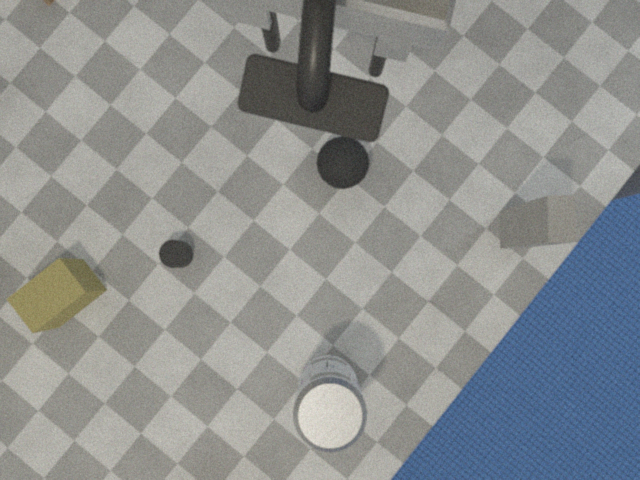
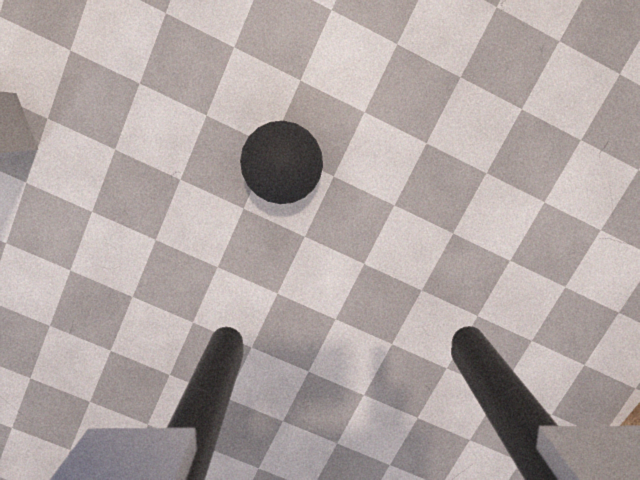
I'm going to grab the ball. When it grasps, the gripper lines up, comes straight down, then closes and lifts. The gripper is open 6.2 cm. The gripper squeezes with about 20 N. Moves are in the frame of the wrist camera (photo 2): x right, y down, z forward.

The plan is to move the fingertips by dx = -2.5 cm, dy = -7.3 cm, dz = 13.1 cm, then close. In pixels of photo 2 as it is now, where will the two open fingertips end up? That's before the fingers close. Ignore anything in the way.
(237, 168) and (344, 168)

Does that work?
Yes

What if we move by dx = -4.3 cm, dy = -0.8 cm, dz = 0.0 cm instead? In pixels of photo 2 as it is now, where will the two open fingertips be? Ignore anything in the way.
(101, 319) and (308, 318)

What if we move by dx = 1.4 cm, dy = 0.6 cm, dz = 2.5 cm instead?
(294, 346) and (468, 345)

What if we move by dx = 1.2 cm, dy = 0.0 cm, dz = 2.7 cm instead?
(288, 328) and (461, 327)

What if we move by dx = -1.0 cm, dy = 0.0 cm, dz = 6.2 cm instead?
(243, 312) and (386, 312)

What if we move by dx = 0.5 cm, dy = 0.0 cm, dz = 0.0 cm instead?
(262, 346) and (467, 345)

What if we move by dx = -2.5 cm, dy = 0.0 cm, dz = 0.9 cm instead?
(169, 338) and (362, 337)

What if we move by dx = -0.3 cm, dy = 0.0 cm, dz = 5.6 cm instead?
(259, 314) and (406, 314)
